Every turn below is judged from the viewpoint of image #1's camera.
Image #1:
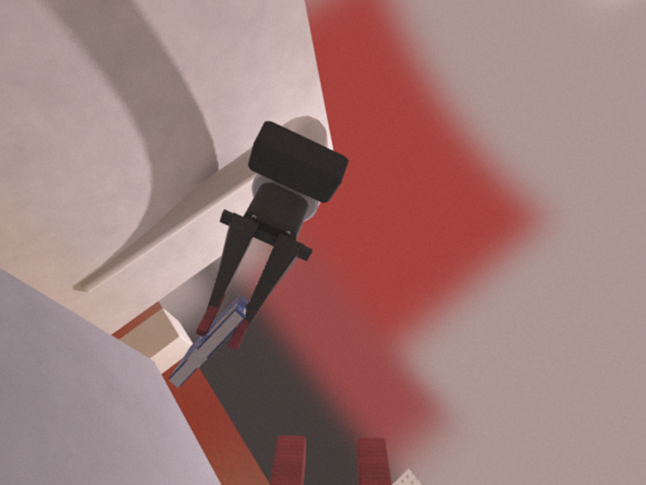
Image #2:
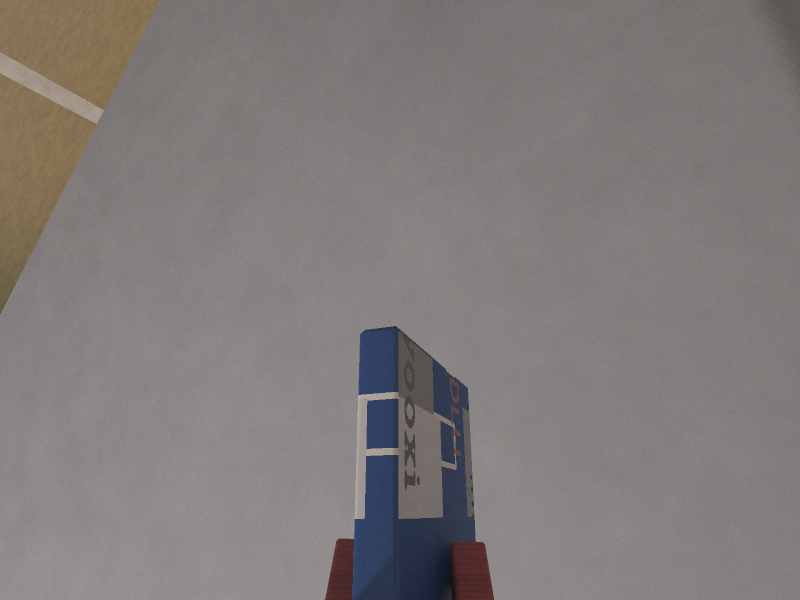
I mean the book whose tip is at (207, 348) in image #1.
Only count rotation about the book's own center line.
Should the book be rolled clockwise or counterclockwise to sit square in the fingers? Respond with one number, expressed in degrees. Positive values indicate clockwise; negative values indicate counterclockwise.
-19
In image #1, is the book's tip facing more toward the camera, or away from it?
Toward
